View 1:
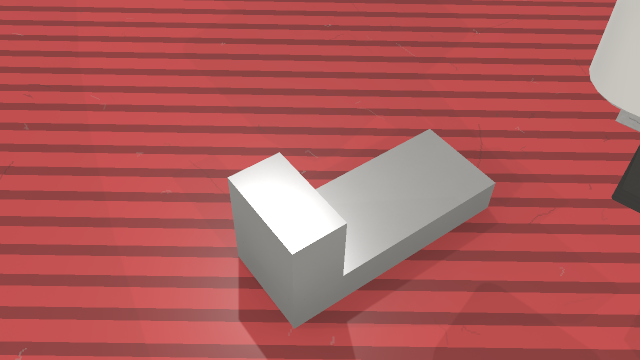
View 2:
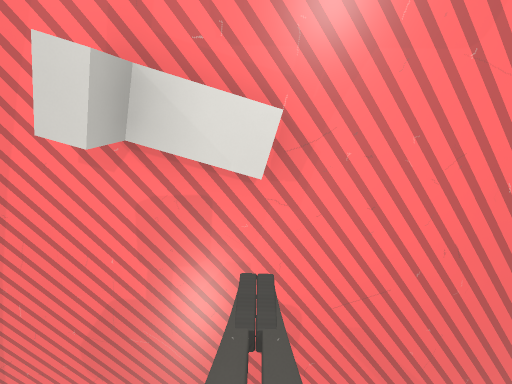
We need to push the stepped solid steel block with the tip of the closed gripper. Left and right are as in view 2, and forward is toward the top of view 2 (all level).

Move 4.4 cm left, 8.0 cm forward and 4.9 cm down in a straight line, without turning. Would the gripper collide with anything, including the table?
Yes
